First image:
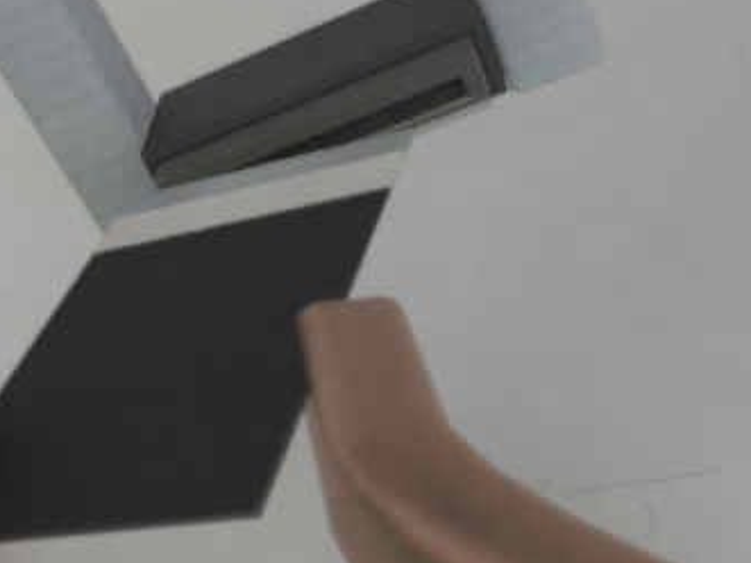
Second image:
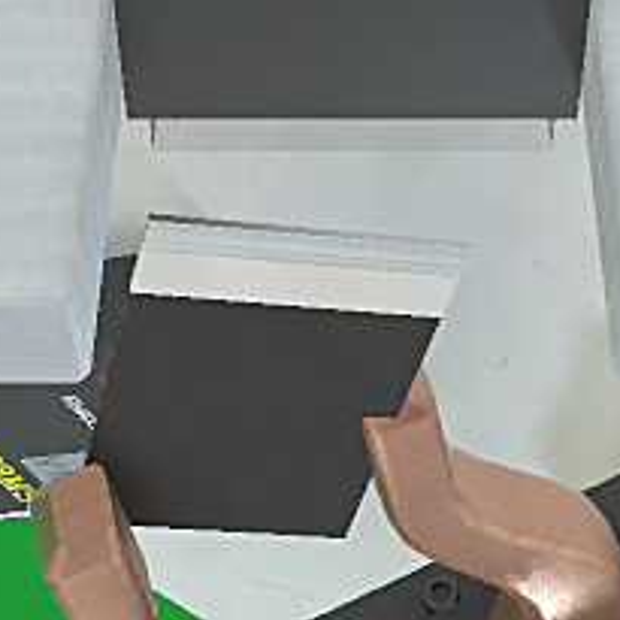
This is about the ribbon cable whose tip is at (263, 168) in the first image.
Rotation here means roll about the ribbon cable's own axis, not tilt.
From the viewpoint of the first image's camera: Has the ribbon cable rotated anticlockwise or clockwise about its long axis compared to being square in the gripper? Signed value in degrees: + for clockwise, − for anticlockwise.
-17.7
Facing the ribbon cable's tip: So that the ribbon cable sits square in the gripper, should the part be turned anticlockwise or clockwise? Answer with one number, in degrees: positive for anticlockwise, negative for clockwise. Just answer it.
17.7
